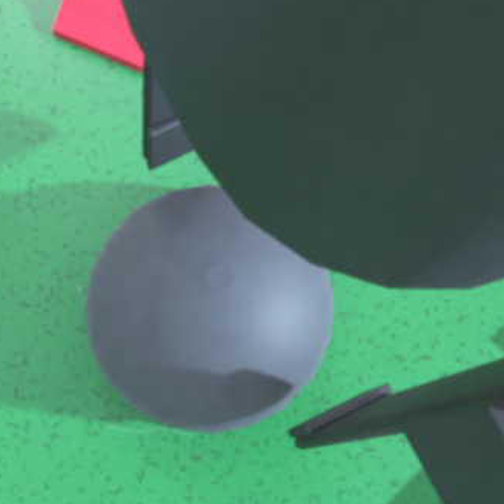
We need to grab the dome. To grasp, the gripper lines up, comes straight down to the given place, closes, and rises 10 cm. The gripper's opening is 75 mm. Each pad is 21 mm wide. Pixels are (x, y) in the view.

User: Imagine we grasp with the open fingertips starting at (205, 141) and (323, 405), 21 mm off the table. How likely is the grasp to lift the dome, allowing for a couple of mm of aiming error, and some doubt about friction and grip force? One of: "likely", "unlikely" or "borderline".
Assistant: unlikely
